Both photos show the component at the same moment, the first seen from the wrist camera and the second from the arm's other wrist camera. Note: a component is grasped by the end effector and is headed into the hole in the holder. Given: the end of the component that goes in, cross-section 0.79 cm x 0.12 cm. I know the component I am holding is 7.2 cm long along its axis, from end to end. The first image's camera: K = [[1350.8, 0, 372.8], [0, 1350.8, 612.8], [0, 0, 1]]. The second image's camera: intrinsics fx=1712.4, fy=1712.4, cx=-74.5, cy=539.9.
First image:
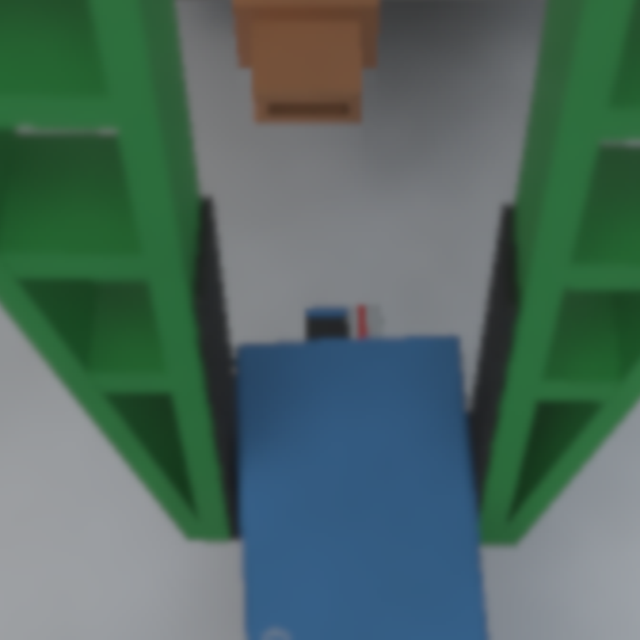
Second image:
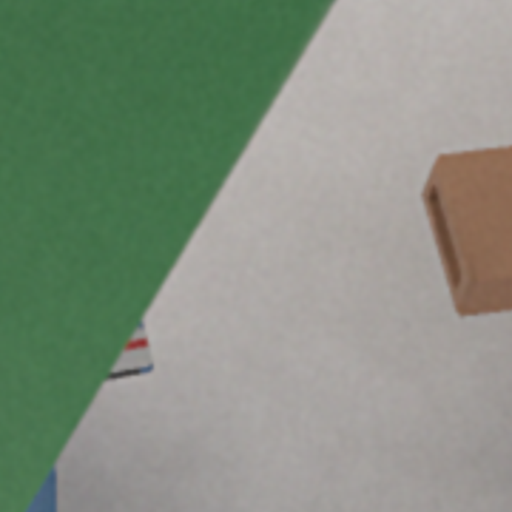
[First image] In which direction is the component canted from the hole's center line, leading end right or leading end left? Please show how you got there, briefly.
Leading end at (342, 309)
30 mm back along its center line: (360, 585)
If it were straight, that would be at (347, 579)
The difference has a component of 13.0 px right
At about 10.56 px/mm, that's 13.0 / 10.56 = 1.2 mm
Its back end leans asin(1.2 / 30) = 2° that way, so its leading end points left
Final answer: Left
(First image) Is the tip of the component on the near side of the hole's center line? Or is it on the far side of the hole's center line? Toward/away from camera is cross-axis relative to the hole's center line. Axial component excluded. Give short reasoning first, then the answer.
The first image: leading end at (342, 309), hole at (307, 109)
The second image: leading end at (142, 325), hole at (444, 236)
Let g be the gap along the axis, d the offset away from the first image's camera, and s the offset to the right in the first image
s ≈ 3.4 mm
In the first image it looks 19.1 mm out along the axis: 0.74 g + 0.67 d - 0.01 s = 19.1
In the second image it looks 22.6 mm out along the axis: 0.94 g + 0.28 d - 0.18 s = 22.6
Solving: g = 24.1 mm, d = 1.9 mm
Final answer: Far side
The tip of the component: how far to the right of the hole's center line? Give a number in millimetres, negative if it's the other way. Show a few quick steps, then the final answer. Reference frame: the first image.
Leading end at (342, 309), hole at (307, 109)
Gap along the axis ≈ 24.0 mm
Pushed straight in, it lands at (338, 122)
Its miss has a component of 31.4 px right
Scale that way ≈ 9.26 px/mm
Offset = 31.4 / 9.26 = 3.4 mm
Final answer: 3.4
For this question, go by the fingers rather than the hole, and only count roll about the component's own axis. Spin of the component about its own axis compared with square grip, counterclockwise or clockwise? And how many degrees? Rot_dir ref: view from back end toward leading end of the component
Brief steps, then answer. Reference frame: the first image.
Across its leading end, its midline runs from (303, 311) to (380, 307)
Square in the fingers, that would run from (303, 311) to (380, 307)
So it's rolled about 0°
Final answer: 0°
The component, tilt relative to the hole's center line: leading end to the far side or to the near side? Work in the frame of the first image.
Near side
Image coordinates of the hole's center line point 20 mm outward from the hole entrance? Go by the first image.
(308, 264)
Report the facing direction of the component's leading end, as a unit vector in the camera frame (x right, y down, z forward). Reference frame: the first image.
[-0.06, -0.95, 0.31]
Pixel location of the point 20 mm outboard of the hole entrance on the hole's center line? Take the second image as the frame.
(189, 267)
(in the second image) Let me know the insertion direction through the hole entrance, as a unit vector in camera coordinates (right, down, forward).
[0.99, -0.12, 0.03]
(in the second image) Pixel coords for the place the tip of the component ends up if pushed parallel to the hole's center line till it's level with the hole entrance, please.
(448, 287)
